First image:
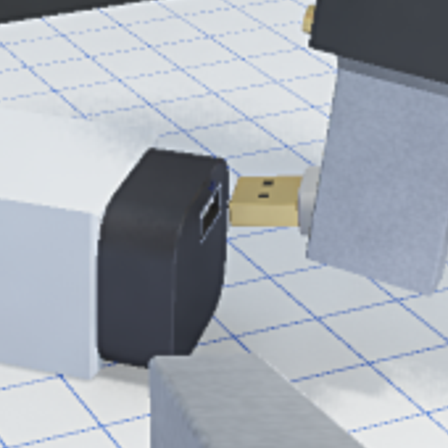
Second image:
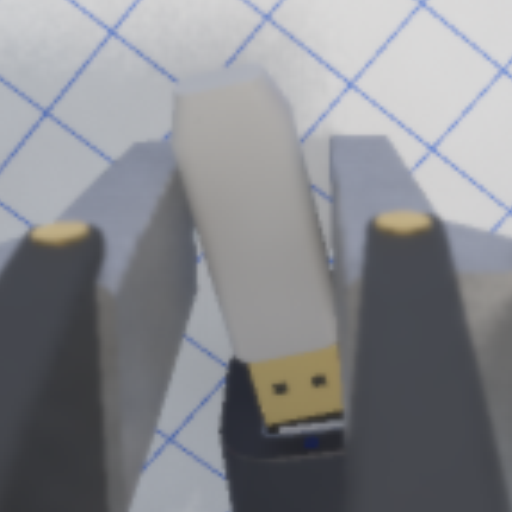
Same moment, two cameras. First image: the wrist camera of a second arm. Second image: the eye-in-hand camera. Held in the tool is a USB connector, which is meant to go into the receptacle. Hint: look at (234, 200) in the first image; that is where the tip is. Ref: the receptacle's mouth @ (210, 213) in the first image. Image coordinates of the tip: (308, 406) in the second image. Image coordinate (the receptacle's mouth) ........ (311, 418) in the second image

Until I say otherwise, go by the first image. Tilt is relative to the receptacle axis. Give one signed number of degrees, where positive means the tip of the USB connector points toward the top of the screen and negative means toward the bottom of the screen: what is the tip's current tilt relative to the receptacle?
-9
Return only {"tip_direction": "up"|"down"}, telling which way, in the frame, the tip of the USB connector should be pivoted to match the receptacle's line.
{"tip_direction": "up"}
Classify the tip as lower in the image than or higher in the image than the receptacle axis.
Higher
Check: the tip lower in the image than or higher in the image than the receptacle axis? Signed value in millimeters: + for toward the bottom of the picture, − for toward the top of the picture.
-2.8
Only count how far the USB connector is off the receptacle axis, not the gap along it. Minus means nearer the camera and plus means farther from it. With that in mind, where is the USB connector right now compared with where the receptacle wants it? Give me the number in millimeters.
-1.5 mm
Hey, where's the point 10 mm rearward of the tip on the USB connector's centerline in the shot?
(291, 201)
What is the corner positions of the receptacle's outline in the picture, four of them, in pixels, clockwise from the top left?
(220, 185), (219, 211), (200, 242), (201, 215)
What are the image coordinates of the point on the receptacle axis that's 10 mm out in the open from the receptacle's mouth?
(265, 221)
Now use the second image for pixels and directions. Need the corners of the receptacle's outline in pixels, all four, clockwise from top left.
(267, 411), (354, 401), (356, 424), (266, 435)
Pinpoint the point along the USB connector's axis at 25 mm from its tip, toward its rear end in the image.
(267, 255)
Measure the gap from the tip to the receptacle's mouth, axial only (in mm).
4.2
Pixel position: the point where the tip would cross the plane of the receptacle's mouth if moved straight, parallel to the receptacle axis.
(312, 432)
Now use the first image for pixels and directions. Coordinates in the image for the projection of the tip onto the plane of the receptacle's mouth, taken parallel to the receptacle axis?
(211, 197)
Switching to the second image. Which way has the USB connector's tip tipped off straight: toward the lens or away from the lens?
Away from the lens, by 6°.
